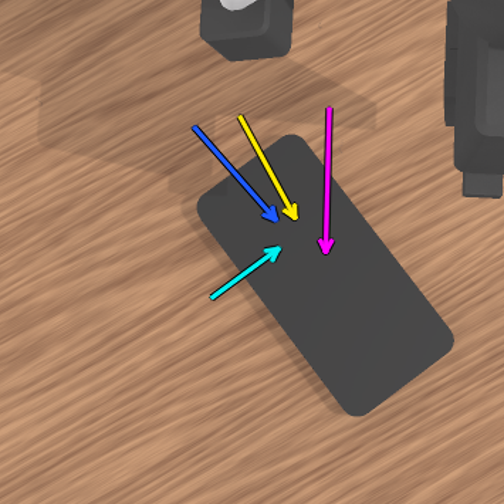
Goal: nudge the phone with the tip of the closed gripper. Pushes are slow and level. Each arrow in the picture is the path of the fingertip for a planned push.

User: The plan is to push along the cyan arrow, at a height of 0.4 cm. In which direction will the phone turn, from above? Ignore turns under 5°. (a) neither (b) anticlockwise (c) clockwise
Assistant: c
